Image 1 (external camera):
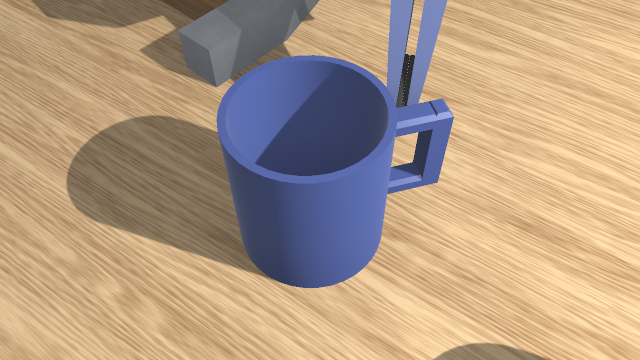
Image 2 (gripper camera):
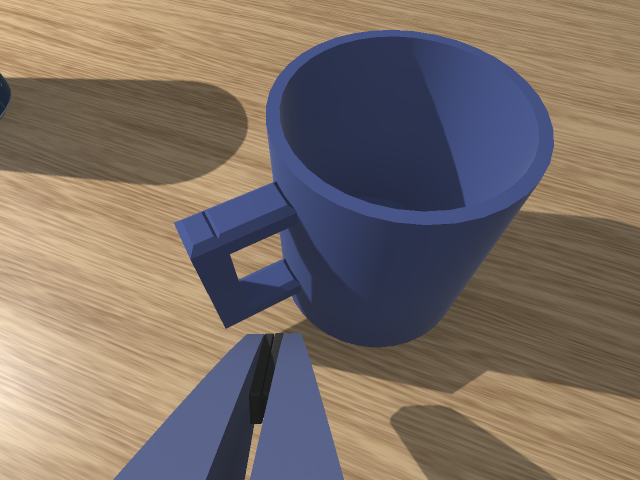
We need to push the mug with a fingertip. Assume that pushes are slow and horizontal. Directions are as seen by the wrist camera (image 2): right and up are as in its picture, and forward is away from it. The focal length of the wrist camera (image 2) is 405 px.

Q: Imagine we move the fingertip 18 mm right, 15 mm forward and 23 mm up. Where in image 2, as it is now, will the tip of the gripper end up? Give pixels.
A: [337, 257]

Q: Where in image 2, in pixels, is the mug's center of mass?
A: [366, 222]

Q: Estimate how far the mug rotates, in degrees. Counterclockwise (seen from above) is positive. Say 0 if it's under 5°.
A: 0
